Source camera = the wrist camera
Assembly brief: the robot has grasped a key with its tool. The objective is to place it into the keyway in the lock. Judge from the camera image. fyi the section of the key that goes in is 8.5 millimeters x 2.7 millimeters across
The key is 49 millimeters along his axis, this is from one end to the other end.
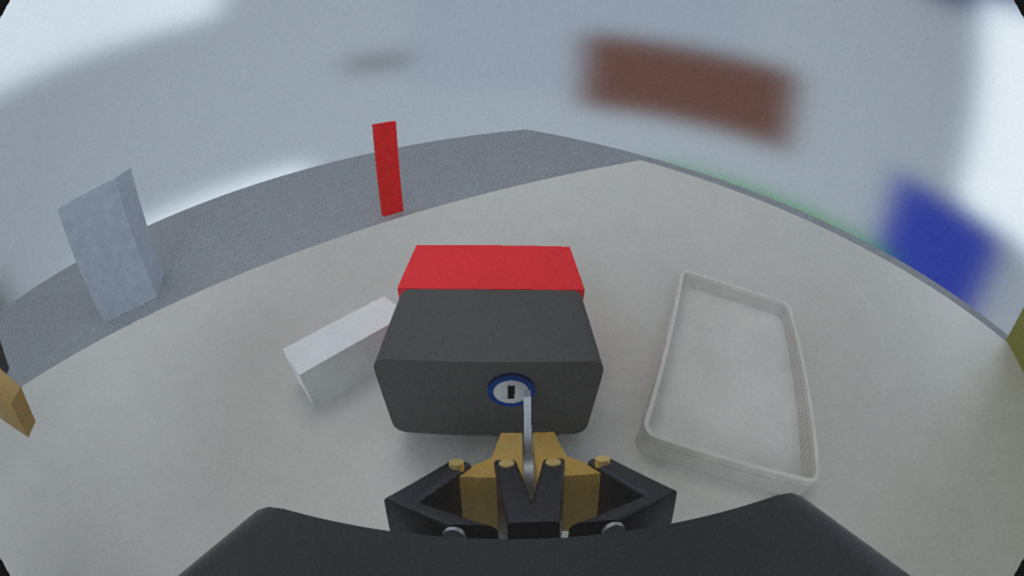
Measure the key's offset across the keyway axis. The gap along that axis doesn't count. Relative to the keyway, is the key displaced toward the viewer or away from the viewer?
Toward the viewer
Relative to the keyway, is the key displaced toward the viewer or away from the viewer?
Toward the viewer
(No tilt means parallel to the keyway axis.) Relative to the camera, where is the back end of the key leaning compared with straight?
Away from the camera
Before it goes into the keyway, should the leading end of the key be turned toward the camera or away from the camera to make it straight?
away
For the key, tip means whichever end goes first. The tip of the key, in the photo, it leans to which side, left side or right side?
right
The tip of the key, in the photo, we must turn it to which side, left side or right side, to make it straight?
left
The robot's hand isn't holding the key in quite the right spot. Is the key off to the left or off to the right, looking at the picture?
It's off to the right.
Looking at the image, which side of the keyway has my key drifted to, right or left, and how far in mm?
Right, 6.4 mm
